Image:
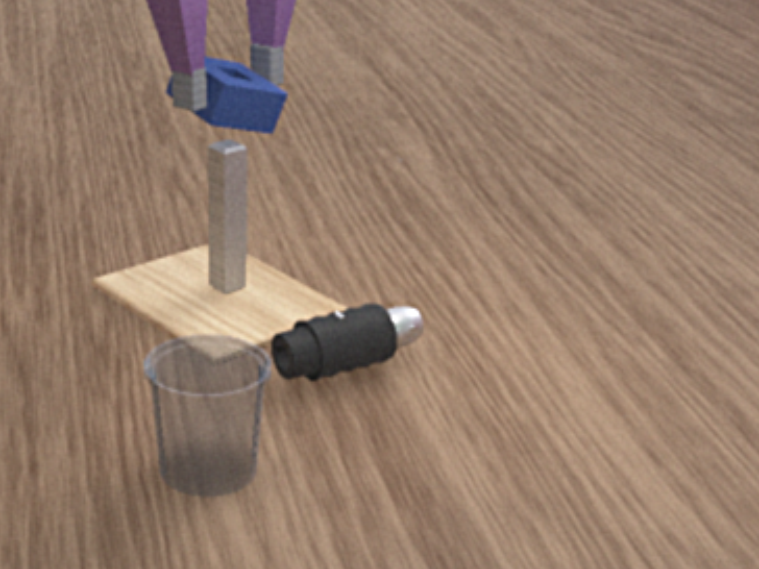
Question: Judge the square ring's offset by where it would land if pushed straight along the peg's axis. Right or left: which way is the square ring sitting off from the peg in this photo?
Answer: left
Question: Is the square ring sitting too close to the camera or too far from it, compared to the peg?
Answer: Too far
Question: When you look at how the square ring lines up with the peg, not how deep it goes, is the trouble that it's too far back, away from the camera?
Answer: Yes
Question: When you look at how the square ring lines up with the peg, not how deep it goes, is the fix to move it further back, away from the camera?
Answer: No
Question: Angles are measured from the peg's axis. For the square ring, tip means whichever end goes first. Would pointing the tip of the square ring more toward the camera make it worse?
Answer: Yes
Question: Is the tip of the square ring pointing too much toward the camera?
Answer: Yes
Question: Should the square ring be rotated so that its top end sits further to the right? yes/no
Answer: no
